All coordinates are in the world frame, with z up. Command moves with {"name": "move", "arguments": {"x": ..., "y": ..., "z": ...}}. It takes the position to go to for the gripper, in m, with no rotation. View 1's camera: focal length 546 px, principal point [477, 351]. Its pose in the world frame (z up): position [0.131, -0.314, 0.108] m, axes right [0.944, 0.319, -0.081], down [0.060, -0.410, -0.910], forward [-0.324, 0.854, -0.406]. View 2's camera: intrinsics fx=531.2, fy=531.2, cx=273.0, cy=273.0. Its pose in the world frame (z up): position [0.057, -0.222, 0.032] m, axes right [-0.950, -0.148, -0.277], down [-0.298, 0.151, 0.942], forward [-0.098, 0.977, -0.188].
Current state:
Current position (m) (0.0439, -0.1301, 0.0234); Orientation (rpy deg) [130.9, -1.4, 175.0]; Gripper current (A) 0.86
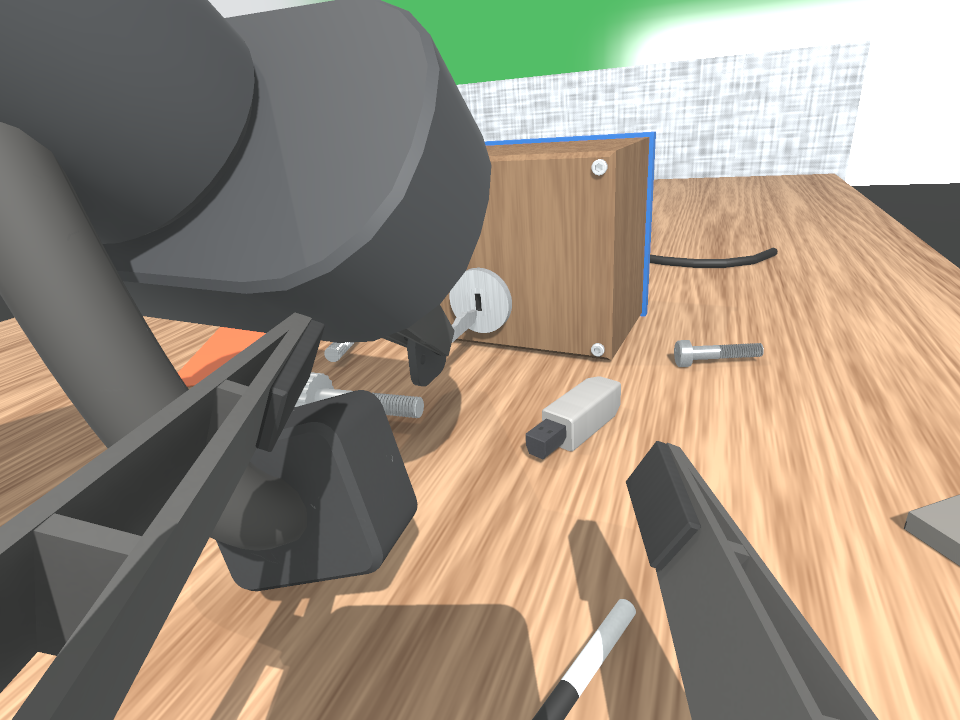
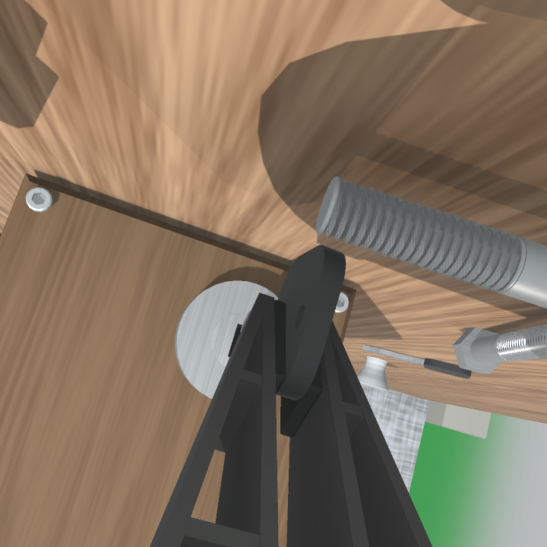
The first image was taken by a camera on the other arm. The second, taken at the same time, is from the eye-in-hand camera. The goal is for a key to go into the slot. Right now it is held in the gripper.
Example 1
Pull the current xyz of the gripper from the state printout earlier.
(0.0439, -0.1301, 0.0234)
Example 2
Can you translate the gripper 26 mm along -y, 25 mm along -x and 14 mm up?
{"name": "move", "arguments": {"x": 0.0189, "y": -0.1561, "z": 0.0374}}
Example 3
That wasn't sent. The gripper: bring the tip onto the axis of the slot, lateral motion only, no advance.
{"name": "move", "arguments": {"x": 0.0439, "y": -0.1301, "z": 0.0267}}
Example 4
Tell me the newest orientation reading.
[130.9, -1.4, 175.0]
